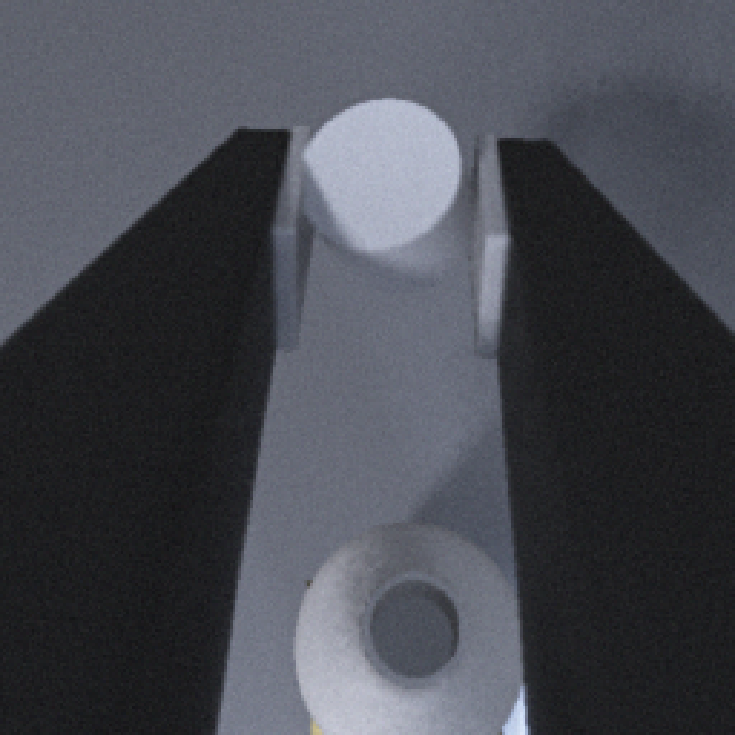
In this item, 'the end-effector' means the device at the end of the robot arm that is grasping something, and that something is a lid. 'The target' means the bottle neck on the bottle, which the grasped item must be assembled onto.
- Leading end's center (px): (405, 222)
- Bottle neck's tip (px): (415, 627)
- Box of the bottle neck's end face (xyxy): [360, 569, 469, 689]
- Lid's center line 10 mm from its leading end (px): (386, 188)
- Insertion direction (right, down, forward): [-0.02, 0.51, 0.86]
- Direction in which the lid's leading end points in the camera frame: [0.22, 0.45, 0.87]
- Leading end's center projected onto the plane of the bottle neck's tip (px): (399, 313)
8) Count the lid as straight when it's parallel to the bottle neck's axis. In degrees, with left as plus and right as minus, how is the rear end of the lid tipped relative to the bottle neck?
+14°
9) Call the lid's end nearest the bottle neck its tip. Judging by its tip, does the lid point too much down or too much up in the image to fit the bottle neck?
up
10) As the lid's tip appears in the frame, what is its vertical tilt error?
Tip tilted up
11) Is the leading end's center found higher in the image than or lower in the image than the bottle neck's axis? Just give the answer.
Higher
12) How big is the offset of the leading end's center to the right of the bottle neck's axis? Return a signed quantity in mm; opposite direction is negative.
-1.8
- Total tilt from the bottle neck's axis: 14°
